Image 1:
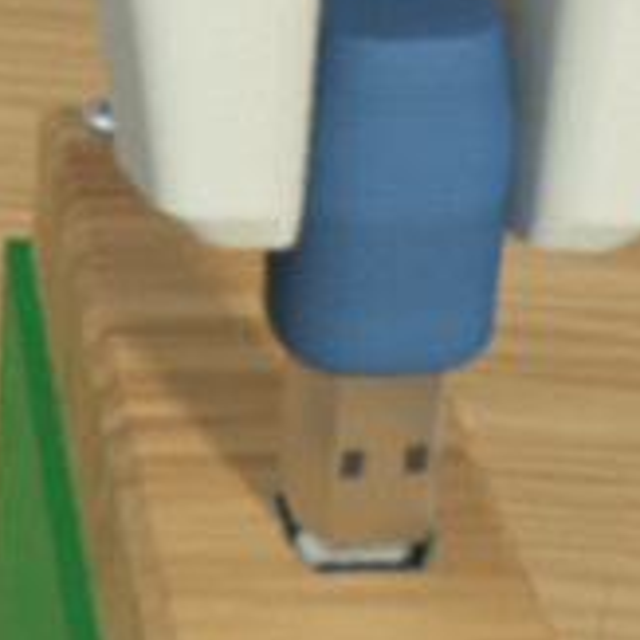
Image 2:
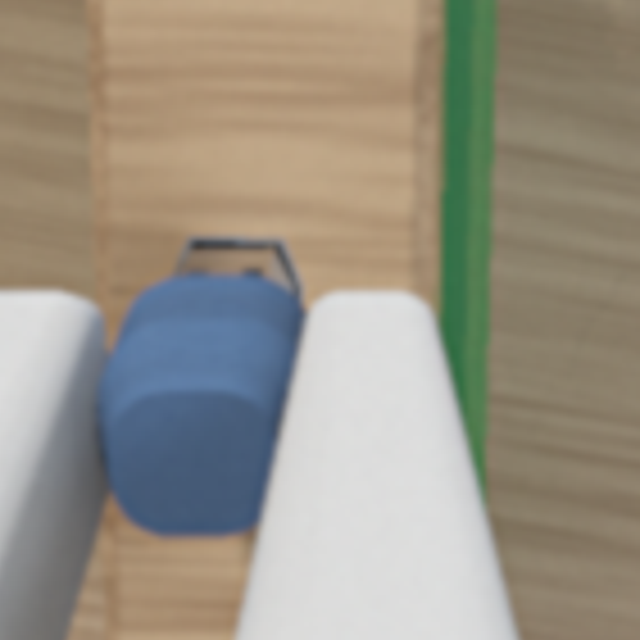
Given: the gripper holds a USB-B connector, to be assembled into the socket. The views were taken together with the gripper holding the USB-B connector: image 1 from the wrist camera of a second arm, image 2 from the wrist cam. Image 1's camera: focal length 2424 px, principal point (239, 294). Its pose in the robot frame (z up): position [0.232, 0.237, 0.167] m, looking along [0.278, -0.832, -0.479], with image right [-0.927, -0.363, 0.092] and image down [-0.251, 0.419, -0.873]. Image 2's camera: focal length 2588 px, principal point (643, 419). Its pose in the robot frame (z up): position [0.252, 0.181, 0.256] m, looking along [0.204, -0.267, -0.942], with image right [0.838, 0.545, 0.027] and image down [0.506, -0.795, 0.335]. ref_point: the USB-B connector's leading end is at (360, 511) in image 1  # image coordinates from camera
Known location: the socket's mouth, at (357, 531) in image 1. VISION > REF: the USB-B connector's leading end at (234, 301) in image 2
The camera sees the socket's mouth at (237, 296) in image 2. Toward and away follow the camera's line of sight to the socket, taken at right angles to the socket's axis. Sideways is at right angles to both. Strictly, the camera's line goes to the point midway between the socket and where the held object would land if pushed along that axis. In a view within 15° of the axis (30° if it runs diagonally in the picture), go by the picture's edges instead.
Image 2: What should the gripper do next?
Tilt the USB-B connector's tail end 3 degrees left, pivoting on its tip. Roll it 3 degrees clockwise, as seen from its tail end. Then slide it straight in.
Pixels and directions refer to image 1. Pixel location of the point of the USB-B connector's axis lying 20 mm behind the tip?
(386, 192)
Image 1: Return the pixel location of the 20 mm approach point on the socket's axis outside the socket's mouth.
(401, 215)
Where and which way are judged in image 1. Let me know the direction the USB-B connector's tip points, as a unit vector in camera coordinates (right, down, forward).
[-0.04, 0.87, 0.49]
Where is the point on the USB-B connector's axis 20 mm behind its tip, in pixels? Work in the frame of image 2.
(209, 402)
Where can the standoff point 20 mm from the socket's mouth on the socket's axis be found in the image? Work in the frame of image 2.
(196, 394)
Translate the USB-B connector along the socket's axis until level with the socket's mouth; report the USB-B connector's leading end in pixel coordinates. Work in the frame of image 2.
(237, 295)
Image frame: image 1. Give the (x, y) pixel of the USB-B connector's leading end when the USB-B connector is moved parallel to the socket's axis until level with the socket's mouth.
(357, 532)
